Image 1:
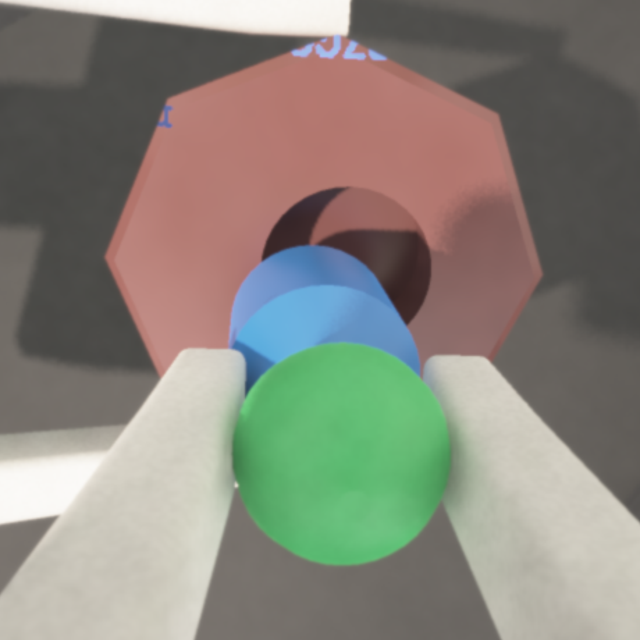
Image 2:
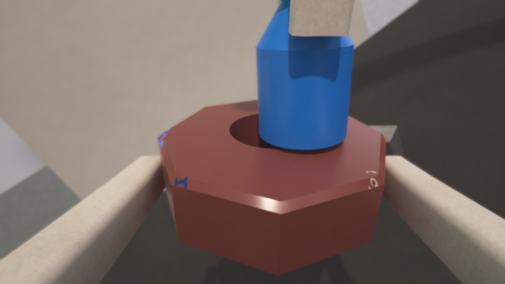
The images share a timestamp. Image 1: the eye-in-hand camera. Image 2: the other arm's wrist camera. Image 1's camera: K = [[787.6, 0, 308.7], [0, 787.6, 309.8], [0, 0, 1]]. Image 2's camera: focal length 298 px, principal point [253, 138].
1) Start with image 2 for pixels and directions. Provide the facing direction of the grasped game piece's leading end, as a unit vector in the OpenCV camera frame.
[0.04, 0.92, 0.39]

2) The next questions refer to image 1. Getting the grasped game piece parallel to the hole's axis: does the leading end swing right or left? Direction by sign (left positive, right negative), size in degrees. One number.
-3

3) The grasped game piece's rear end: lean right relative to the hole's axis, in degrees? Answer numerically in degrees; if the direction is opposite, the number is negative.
3

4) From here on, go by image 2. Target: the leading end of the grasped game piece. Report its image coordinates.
[301, 132]

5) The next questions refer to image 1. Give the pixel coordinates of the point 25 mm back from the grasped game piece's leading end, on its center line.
[322, 372]

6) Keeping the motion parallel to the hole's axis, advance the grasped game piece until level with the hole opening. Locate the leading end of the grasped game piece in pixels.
[310, 320]

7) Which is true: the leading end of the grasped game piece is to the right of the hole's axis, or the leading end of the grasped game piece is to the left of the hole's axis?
Left

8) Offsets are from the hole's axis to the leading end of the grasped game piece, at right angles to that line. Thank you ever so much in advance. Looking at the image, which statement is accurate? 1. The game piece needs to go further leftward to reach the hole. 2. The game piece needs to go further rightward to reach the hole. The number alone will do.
2

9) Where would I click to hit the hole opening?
[346, 272]

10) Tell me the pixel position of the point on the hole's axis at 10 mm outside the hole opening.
[349, 288]

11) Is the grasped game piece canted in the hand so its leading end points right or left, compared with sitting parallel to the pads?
Left

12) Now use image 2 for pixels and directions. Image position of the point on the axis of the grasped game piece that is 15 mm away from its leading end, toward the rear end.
[302, 87]

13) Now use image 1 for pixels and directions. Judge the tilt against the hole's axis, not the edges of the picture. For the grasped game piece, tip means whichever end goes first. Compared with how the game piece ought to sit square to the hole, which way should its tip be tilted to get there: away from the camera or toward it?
Toward it

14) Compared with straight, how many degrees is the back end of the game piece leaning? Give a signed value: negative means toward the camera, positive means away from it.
-2°

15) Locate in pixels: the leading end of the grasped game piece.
[310, 322]

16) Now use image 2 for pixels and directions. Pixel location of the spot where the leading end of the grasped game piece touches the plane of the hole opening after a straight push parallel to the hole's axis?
[301, 135]

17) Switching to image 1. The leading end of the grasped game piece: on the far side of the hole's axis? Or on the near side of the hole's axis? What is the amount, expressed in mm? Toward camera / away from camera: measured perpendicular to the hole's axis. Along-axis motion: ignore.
8 mm to the far side

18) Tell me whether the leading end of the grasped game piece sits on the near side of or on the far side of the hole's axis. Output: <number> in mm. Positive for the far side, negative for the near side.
8

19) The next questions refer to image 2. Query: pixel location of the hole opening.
[272, 128]
